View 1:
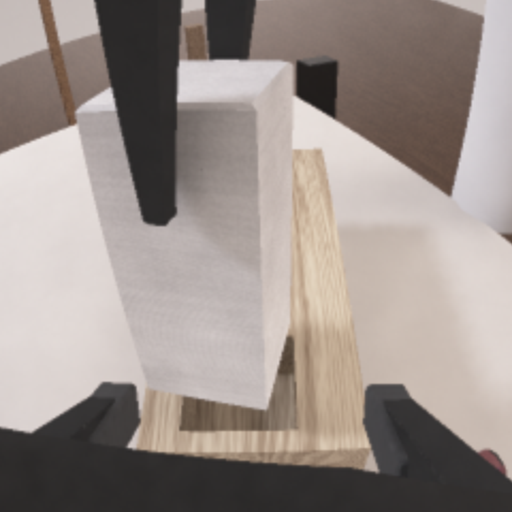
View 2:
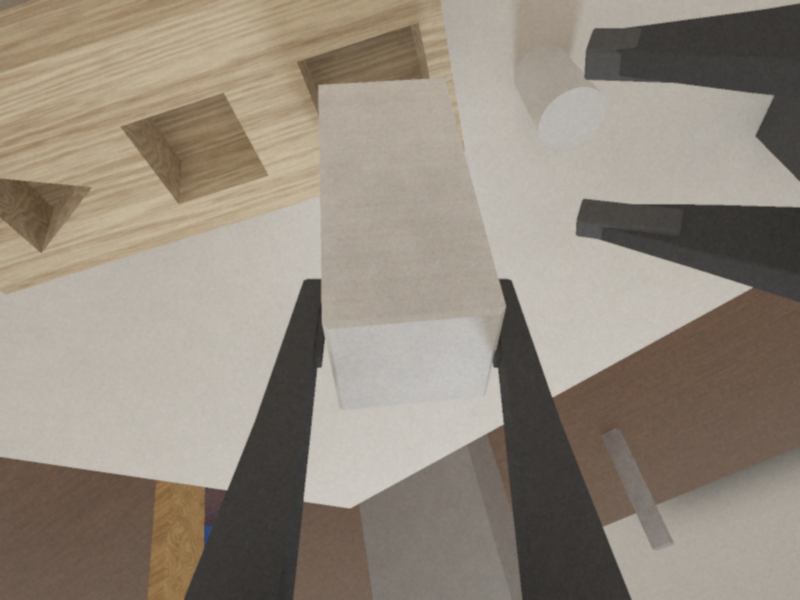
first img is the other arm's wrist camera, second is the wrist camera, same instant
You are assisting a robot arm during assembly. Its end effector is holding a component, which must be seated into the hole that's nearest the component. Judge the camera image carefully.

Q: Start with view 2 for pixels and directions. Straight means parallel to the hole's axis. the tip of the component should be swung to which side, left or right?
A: left

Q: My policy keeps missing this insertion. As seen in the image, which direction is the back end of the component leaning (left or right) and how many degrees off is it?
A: Left, 6 degrees

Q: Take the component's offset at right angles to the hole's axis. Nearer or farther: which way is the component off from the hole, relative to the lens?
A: Farther

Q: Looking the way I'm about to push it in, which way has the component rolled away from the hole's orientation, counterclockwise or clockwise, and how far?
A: Clockwise, 12°.
